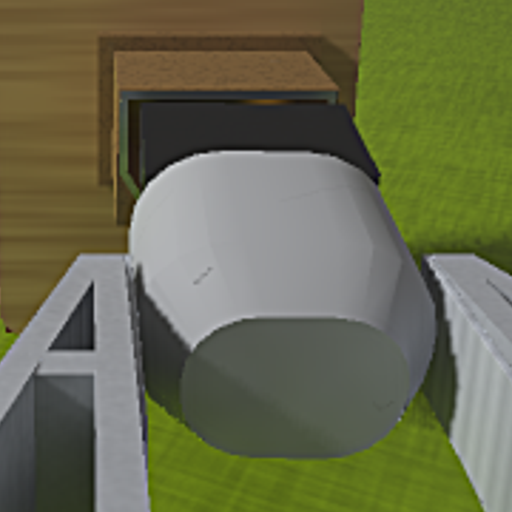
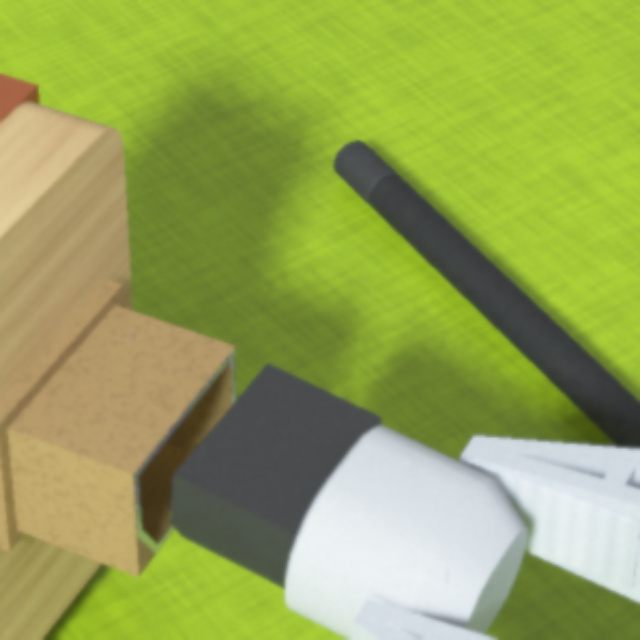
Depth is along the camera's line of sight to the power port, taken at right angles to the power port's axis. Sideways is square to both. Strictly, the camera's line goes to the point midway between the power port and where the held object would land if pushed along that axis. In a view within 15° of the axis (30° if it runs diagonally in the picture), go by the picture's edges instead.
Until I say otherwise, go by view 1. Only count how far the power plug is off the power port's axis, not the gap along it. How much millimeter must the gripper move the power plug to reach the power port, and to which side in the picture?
1.4 mm to the left

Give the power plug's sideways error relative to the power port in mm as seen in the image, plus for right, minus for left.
+1.4 mm

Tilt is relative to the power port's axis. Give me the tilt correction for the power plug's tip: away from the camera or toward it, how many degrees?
Away from the camera, 6°

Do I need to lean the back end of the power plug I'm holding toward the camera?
Yes.

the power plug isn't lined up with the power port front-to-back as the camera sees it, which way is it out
forward, toward the camera

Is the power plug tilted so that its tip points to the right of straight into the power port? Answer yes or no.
yes

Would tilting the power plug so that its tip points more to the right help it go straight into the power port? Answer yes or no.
no

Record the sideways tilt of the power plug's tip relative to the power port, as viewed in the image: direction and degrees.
Right, 4°
